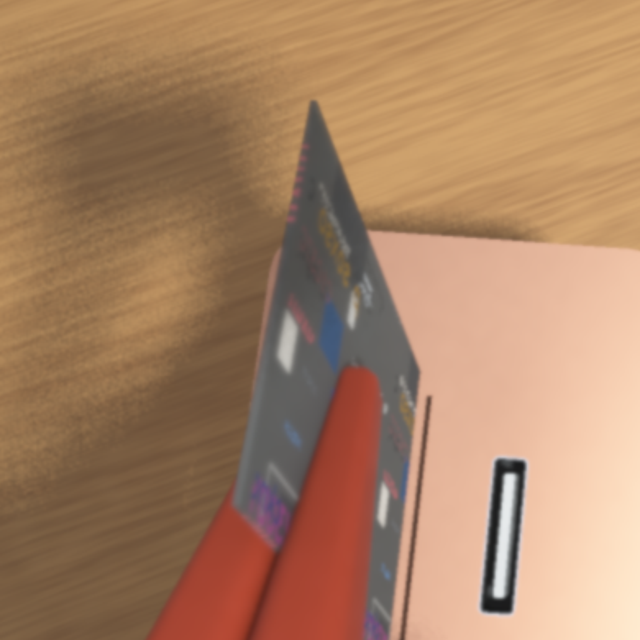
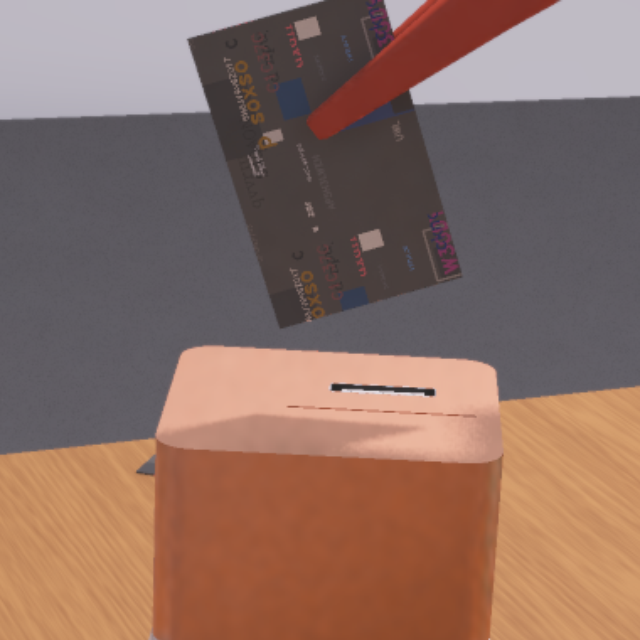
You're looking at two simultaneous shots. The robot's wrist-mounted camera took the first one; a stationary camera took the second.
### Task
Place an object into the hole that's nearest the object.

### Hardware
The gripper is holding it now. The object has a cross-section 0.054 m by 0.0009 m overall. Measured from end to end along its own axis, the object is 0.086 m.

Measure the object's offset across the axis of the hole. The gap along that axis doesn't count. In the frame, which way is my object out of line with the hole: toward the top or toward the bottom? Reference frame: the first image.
top

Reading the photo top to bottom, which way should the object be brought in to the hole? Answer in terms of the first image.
Toward the bottom

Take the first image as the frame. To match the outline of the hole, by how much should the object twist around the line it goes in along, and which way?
Clockwise, 3.8°.

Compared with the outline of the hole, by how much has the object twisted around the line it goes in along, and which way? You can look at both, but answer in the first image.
Anticlockwise, 3.8°.

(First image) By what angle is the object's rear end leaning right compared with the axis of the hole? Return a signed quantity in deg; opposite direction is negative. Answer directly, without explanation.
0.2

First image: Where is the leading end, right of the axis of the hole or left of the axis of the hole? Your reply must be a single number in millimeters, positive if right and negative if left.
3.7

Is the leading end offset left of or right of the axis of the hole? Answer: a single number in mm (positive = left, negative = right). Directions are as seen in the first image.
-3.7

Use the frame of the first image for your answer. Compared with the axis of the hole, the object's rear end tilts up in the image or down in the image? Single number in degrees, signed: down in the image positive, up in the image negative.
-18.8

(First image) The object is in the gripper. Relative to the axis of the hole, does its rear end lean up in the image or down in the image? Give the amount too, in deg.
up, 18.8 degrees

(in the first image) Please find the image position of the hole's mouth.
(414, 528)

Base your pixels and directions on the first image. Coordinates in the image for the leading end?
(402, 509)

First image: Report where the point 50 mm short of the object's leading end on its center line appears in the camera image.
(343, 400)

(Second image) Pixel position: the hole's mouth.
(382, 411)

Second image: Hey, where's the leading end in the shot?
(371, 302)

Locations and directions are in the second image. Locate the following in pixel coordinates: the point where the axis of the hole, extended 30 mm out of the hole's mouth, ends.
(387, 312)

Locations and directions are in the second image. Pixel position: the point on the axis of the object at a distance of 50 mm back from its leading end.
(321, 137)

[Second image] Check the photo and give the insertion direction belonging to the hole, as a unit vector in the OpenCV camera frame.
[-0.08, 0.94, 0.34]

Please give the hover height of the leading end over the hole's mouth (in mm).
31.4 mm

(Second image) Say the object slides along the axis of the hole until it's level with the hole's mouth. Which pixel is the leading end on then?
(366, 406)

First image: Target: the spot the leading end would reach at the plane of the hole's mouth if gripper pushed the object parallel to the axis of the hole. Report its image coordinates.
(433, 506)

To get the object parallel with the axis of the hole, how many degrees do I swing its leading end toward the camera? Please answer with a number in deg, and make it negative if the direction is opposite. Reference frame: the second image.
1.1
